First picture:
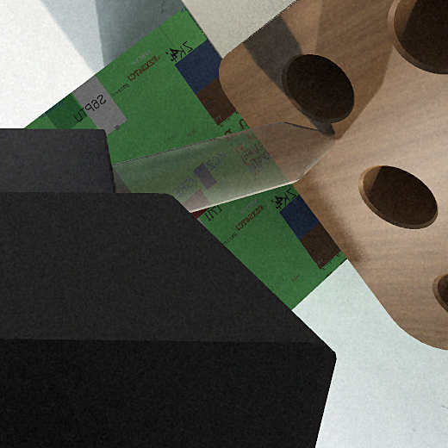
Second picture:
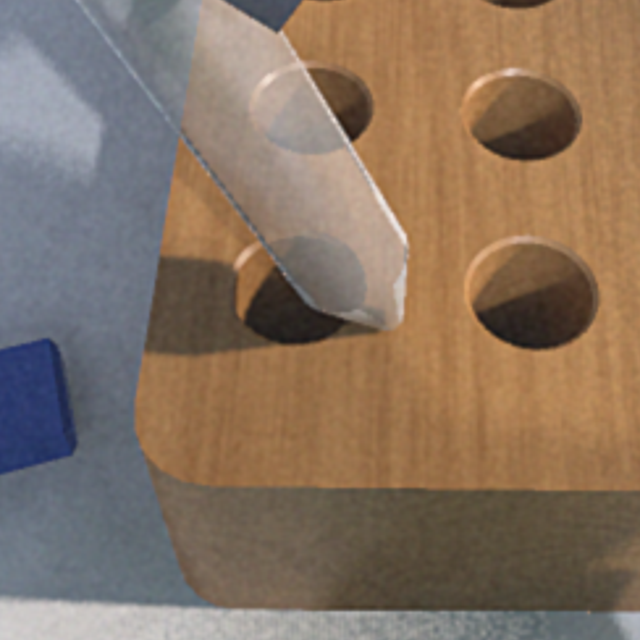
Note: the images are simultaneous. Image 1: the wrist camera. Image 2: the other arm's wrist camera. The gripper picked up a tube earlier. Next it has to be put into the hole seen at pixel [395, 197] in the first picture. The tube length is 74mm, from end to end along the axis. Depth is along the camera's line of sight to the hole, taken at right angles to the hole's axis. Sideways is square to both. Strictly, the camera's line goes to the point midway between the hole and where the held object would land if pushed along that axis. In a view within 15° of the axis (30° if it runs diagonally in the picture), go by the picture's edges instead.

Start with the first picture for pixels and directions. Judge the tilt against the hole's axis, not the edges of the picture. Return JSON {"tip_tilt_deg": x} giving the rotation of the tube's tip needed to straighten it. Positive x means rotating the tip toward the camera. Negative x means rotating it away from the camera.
{"tip_tilt_deg": 11}

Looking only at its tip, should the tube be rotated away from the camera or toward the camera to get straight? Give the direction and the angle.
Toward the camera, 11°

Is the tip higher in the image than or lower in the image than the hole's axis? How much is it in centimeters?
1.5 cm higher

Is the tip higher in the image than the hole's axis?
yes

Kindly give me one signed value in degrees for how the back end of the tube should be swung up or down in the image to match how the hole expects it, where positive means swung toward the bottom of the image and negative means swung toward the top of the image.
+20°

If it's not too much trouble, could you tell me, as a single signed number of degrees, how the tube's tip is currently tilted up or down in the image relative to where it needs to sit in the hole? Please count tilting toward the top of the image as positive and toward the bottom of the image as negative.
-20°
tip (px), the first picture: (329, 140)
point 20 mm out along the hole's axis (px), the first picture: (322, 265)
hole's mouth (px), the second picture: (531, 291)
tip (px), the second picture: (389, 318)
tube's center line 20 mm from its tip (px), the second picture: (311, 203)
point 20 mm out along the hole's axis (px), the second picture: (556, 178)
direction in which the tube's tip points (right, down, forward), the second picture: [0.31, 0.62, 0.72]
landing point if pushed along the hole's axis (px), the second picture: (389, 321)
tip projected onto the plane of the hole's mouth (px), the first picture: (331, 138)
